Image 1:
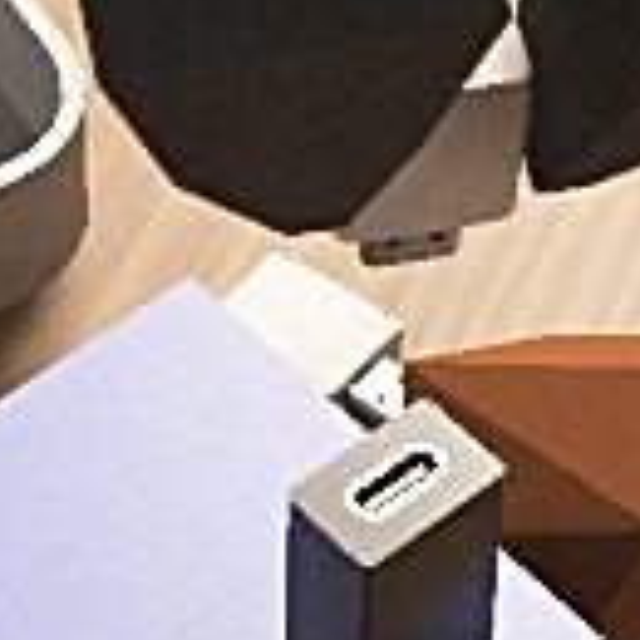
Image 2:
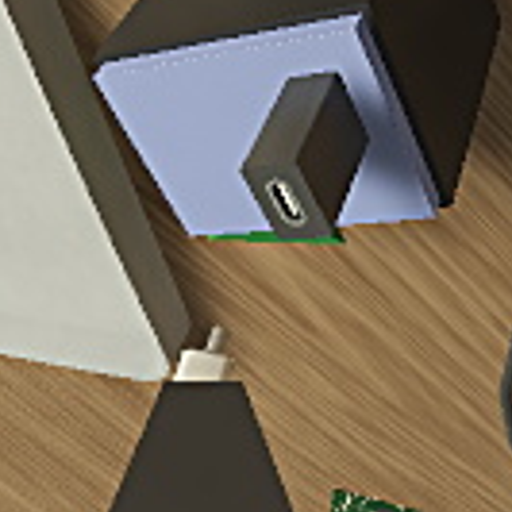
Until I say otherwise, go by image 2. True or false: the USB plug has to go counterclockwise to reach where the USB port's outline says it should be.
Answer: True.
